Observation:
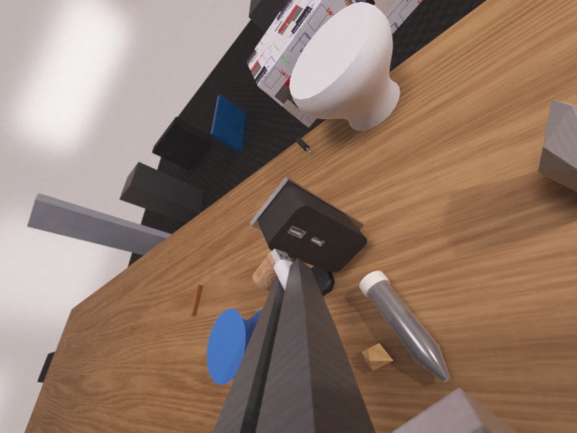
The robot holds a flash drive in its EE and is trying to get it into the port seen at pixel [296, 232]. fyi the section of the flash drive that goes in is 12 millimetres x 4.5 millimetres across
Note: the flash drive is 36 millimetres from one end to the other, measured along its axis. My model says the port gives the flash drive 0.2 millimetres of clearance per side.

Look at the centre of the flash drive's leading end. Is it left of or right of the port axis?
Left
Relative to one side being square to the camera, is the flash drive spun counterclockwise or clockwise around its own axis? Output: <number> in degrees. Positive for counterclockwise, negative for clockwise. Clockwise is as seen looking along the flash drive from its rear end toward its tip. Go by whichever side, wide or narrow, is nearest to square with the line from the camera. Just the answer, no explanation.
+30
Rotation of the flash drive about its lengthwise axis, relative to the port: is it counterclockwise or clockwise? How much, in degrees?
Clockwise, 2°
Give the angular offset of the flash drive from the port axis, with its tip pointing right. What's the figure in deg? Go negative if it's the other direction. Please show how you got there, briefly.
Tip at (278, 252)
10 mm back along its center line: (284, 263)
If it were straight, that would be at (283, 263)
The difference has a component of 0.7 px right
At about 1.56 px/mm, that's 0.7 / 1.56 = 0.4 mm
Its rear end leans asin(0.4 / 10) = 2° that way, so its tip points left
So: -2
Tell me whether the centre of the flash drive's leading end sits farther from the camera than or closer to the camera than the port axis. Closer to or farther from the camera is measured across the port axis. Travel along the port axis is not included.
Farther
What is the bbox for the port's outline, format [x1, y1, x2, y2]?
[288, 226, 305, 237]
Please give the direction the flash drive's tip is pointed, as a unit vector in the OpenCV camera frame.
[-0.40, -0.62, 0.68]
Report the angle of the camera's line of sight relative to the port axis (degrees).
47°
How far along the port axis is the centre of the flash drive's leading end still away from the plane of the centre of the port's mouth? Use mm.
3.9 mm
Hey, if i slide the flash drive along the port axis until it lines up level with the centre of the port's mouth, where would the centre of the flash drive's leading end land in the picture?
(276, 248)
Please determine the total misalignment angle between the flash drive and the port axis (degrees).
5°
